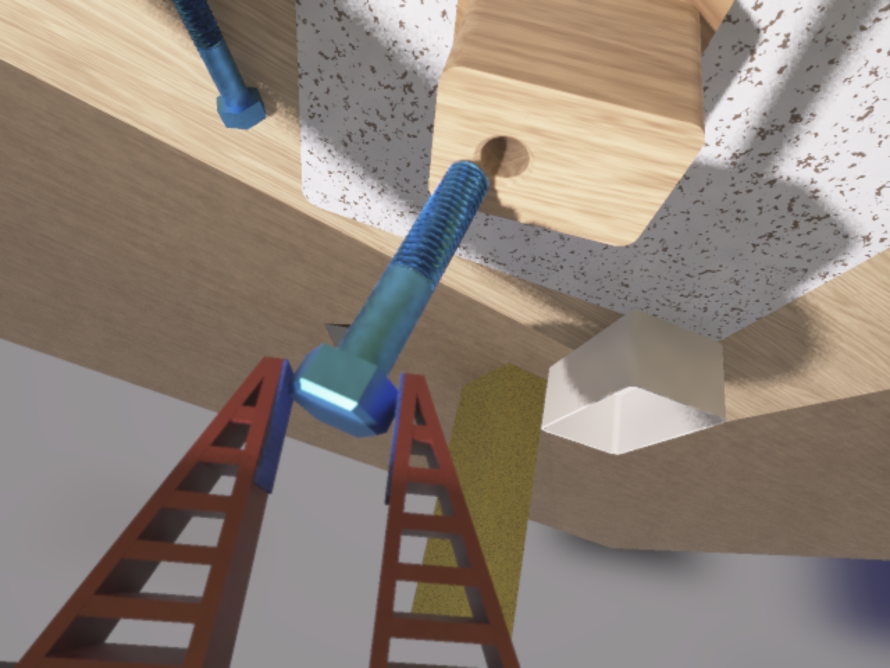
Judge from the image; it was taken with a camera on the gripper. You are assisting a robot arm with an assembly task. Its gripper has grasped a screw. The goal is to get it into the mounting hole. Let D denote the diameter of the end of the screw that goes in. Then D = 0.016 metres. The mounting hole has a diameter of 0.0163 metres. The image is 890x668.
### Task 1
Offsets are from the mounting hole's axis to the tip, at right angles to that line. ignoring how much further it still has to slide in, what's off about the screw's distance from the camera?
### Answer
it's too far

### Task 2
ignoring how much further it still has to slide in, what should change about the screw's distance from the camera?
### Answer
make it closer

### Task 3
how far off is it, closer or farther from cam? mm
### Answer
farther, 9.8 mm

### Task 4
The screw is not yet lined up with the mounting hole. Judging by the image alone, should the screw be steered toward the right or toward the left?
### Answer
Toward the right

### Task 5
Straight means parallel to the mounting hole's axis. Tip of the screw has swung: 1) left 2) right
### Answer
2

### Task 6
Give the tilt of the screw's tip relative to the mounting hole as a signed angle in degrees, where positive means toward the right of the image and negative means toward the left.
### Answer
+10.2°

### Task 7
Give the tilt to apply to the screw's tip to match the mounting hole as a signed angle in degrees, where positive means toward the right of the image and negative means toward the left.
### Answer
-10.2°
